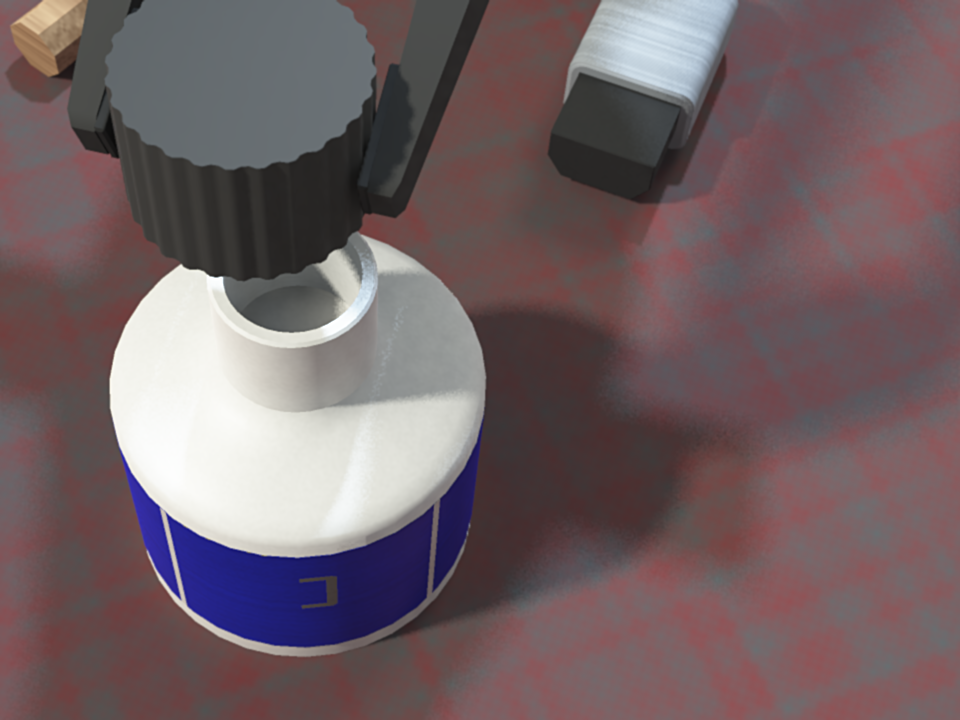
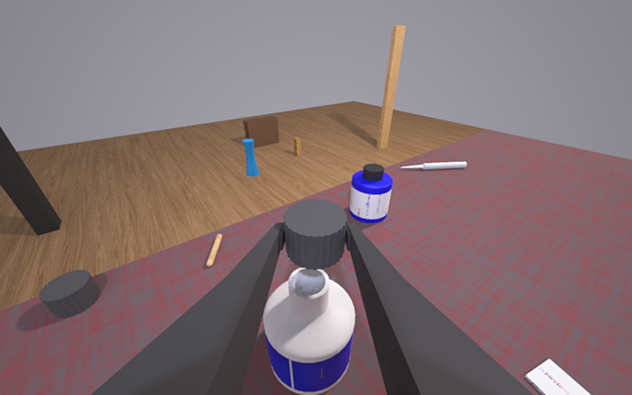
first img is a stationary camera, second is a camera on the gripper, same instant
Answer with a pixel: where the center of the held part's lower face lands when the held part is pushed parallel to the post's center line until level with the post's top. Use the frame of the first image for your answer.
[261, 283]
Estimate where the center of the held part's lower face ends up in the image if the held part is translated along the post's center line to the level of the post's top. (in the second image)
[315, 277]
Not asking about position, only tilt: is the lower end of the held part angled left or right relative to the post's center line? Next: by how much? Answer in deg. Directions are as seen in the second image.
0°
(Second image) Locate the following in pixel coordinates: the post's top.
[308, 280]
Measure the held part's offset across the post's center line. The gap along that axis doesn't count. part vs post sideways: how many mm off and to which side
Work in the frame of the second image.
3.5 mm, right
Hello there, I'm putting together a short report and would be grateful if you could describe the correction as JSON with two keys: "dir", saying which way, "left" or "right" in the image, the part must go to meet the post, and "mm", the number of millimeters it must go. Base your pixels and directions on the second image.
{"dir": "left", "mm": 3.5}
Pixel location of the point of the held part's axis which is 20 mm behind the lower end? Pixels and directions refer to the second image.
[315, 215]
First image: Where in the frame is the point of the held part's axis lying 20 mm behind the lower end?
[241, 66]
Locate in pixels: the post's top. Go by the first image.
[292, 274]
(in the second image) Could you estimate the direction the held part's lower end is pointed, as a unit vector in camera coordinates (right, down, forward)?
[-0.01, 0.85, 0.53]
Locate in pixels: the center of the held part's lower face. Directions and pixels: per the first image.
[251, 181]
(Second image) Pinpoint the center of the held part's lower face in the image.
[315, 247]
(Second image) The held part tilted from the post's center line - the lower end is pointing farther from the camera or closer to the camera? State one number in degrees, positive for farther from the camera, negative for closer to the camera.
+1
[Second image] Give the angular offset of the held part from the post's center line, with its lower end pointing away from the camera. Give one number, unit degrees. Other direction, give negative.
+1
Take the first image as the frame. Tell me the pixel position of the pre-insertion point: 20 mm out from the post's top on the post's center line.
[286, 180]
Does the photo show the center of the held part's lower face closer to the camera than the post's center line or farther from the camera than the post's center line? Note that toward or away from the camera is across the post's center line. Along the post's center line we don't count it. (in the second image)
farther
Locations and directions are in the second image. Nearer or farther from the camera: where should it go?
nearer
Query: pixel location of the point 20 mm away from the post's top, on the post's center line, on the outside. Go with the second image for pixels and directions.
[308, 253]
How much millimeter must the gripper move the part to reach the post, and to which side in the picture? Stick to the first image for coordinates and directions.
4.2 mm to the right
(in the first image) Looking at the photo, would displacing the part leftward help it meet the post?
No
